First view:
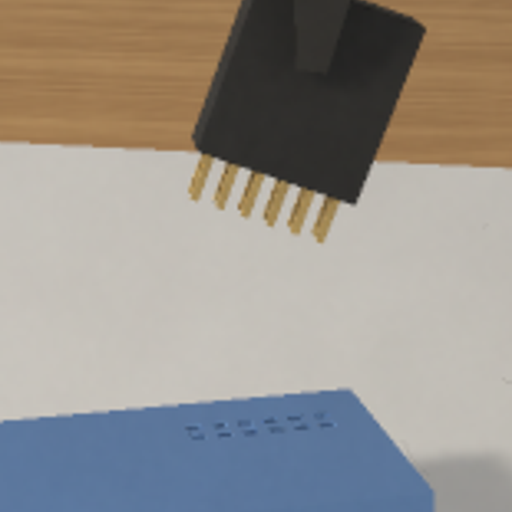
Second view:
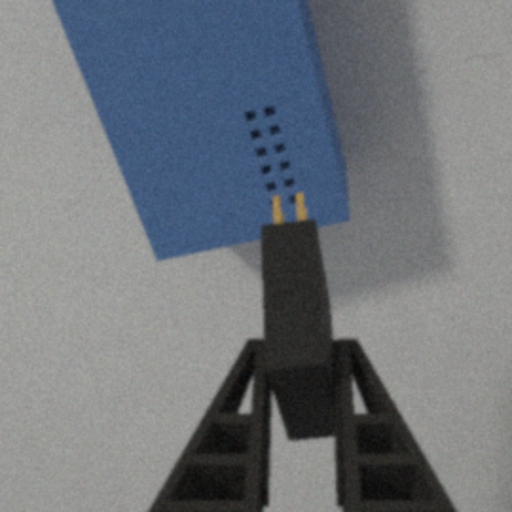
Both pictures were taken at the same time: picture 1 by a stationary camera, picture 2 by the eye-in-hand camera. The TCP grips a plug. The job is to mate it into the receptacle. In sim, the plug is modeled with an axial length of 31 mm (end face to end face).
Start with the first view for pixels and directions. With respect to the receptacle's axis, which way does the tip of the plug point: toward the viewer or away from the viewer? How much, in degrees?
toward, 3°
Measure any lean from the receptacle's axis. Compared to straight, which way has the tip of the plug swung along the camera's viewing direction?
Toward the camera
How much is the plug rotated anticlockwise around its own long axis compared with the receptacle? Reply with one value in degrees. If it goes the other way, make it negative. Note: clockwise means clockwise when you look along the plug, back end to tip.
-6
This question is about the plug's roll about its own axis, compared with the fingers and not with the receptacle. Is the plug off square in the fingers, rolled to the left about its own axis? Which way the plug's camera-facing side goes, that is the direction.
no
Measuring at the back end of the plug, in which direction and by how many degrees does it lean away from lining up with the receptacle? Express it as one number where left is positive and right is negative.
-22°
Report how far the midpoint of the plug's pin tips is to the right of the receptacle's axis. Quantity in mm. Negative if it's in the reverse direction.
0
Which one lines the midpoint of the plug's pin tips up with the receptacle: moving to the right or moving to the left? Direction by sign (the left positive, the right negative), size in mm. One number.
0
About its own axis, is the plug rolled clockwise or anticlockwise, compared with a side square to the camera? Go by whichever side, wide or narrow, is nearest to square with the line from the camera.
anticlockwise
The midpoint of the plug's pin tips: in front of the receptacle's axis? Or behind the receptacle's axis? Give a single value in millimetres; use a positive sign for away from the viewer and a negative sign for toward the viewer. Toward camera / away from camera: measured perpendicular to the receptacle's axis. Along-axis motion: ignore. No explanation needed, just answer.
+5
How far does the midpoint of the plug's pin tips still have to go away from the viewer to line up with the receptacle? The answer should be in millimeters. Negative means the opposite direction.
-5
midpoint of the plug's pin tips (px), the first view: (255, 217)
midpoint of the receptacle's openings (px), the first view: (261, 425)
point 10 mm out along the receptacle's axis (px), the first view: (259, 355)
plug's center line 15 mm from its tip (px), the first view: (296, 110)
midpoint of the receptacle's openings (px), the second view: (273, 159)
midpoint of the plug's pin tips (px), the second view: (295, 233)
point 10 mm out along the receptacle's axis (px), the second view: (271, 185)
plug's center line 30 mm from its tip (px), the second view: (305, 401)
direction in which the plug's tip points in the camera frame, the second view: [-0.05, -0.87, 0.49]
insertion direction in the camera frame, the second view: [0.01, -0.63, 0.78]
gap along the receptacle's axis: 28 mm
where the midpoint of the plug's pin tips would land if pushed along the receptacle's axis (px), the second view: (298, 157)
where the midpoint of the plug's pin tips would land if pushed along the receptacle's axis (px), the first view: (258, 413)
